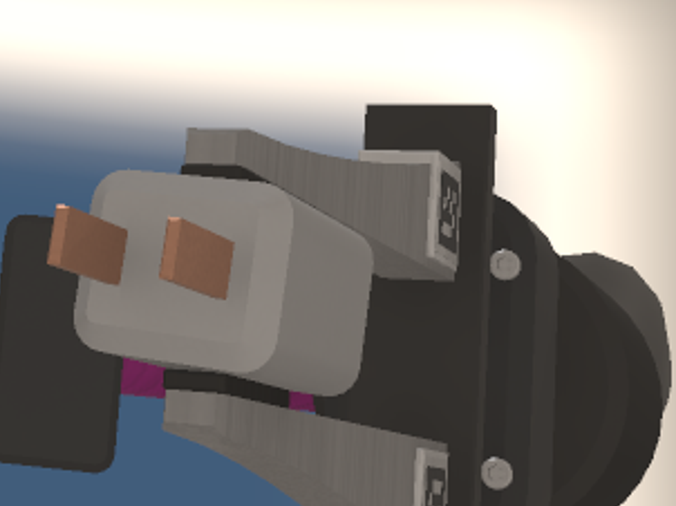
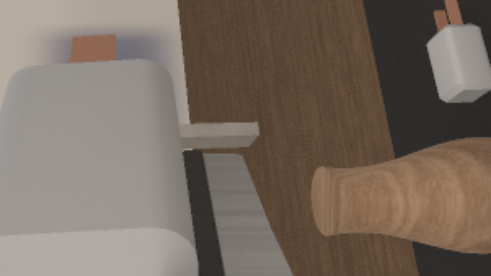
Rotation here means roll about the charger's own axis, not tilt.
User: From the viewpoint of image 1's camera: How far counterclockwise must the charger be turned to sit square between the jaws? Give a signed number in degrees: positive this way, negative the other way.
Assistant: 4
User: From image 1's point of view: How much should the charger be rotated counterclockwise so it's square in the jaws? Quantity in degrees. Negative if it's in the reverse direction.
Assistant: 4
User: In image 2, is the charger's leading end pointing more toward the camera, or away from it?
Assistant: away
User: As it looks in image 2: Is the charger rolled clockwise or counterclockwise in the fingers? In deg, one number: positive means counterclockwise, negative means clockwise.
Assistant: 4
